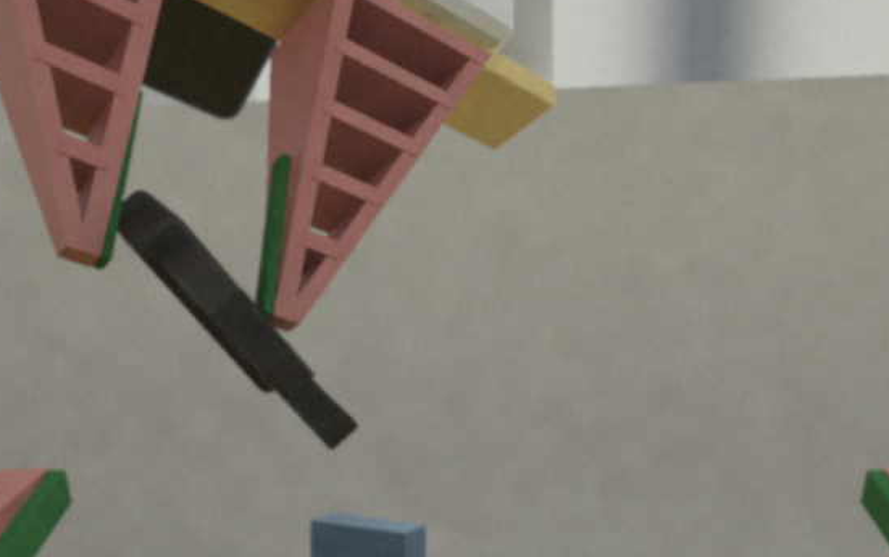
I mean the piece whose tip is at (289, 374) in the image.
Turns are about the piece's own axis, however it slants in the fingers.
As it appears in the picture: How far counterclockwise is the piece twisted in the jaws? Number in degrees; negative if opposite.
-30
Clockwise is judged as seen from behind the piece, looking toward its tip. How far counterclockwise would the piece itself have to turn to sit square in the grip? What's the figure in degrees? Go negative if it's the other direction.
-30
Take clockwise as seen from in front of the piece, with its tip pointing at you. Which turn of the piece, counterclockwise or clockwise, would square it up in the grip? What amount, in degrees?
Counterclockwise, 30°
